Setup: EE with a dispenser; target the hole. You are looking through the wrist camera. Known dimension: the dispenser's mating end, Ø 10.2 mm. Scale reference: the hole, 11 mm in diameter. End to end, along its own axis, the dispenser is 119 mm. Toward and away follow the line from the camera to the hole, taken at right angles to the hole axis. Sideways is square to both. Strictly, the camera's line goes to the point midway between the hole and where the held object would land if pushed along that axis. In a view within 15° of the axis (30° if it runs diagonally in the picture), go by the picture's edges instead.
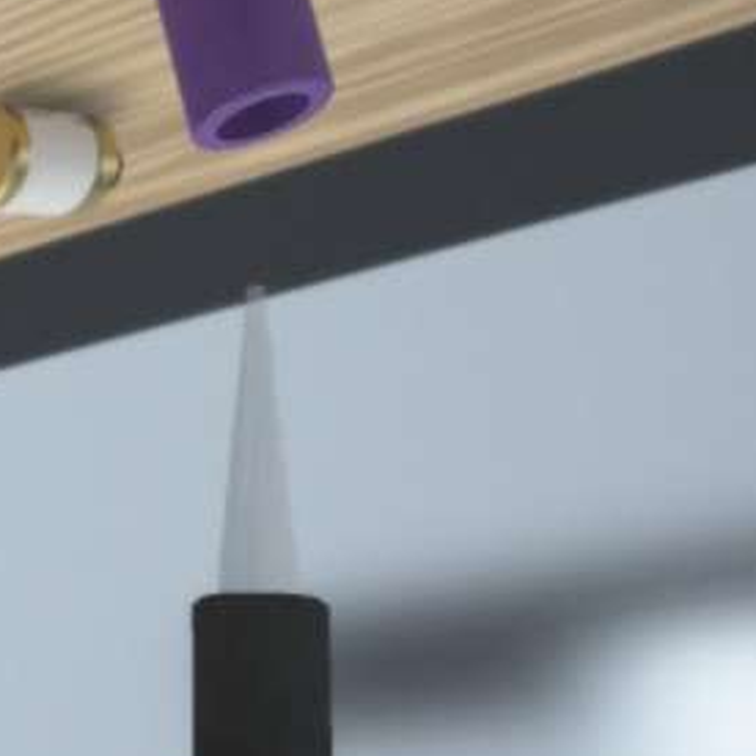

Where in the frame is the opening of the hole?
(262, 118)

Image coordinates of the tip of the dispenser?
(255, 288)

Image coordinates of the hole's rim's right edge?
(310, 99)

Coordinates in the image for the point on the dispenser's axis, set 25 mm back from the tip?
(257, 466)

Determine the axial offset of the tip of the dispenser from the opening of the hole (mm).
17.7

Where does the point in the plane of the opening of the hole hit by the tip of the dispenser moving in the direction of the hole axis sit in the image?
(224, 167)

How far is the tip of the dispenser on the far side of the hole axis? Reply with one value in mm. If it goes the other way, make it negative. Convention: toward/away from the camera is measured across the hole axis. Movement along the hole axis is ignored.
12.6

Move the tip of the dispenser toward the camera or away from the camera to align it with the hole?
toward

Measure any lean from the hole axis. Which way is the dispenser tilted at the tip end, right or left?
Right

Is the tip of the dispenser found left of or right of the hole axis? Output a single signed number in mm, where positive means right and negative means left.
-5.7

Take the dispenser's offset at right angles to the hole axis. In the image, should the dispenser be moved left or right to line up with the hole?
Right

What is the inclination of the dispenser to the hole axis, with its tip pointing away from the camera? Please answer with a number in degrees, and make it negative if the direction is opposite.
8
